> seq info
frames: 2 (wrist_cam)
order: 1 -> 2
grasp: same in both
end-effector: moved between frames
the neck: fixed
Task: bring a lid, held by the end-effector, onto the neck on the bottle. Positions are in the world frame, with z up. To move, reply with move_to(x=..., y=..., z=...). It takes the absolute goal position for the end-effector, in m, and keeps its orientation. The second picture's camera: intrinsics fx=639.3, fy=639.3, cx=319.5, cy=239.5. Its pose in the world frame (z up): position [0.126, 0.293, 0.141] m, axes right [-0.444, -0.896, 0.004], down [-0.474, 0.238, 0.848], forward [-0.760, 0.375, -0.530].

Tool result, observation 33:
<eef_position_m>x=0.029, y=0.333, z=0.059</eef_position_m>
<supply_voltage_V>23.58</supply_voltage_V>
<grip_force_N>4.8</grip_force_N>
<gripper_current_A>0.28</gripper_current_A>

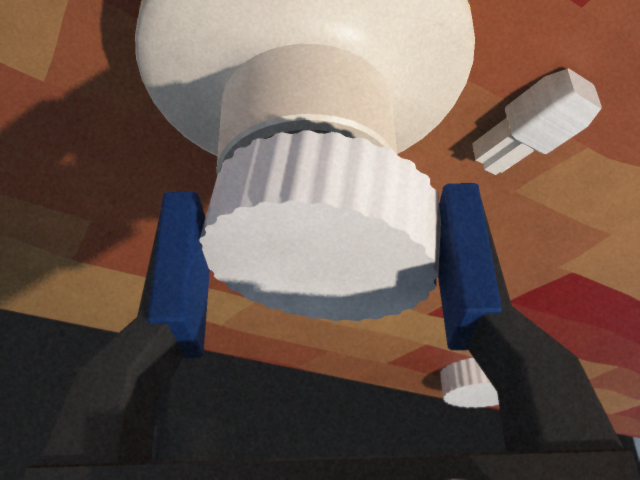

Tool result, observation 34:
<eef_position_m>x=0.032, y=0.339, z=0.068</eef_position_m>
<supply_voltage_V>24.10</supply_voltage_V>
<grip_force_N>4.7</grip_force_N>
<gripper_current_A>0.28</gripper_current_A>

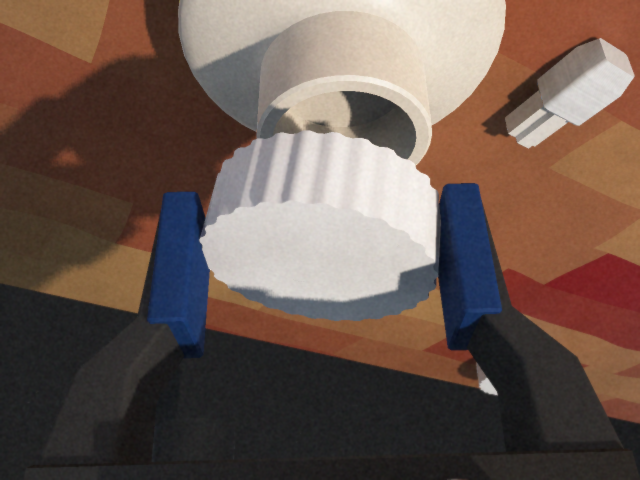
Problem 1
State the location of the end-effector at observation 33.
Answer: x=0.029, y=0.333, z=0.059
